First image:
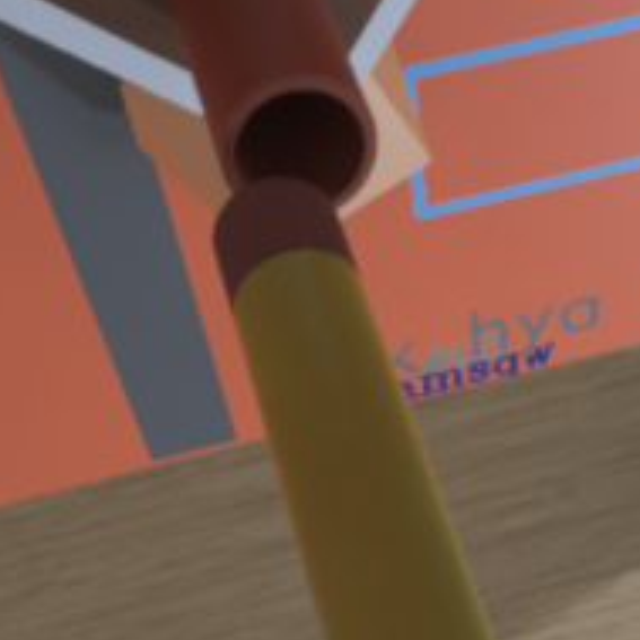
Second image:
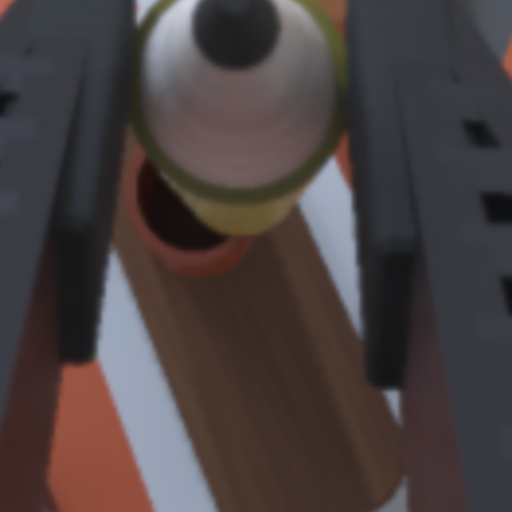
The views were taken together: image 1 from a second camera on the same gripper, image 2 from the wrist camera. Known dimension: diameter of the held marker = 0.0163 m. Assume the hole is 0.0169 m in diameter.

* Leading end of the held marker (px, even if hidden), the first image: (275, 232)
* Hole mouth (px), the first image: (300, 153)
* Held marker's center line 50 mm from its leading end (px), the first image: (369, 522)
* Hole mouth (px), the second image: (192, 190)
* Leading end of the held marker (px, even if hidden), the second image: (240, 175)
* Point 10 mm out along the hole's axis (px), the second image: (191, 183)
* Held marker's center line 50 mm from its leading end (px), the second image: (239, 149)
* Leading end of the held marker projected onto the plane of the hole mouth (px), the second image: (240, 180)
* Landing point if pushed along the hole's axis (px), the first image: (262, 192)
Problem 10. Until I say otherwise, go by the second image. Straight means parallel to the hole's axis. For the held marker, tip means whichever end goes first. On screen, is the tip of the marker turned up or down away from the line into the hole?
up
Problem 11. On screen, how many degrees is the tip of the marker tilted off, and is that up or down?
2°, up
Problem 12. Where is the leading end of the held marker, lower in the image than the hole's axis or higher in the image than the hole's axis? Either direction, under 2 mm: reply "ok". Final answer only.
ok
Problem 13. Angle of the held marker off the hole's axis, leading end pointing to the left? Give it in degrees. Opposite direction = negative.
0
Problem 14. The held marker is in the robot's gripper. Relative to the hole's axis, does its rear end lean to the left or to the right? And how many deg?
0°
